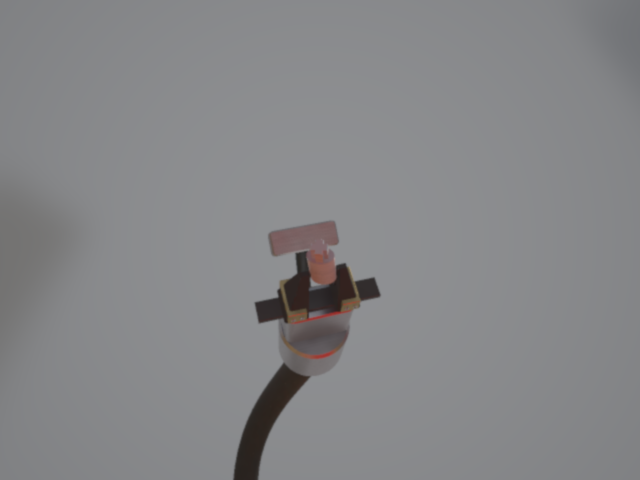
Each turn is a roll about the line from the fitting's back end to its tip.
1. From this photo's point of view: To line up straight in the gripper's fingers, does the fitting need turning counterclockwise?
yes
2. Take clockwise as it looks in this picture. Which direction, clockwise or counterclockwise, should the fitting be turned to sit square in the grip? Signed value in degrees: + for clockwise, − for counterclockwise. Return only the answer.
-18
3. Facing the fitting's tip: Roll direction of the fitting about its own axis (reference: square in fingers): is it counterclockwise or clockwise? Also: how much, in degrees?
clockwise, 18°
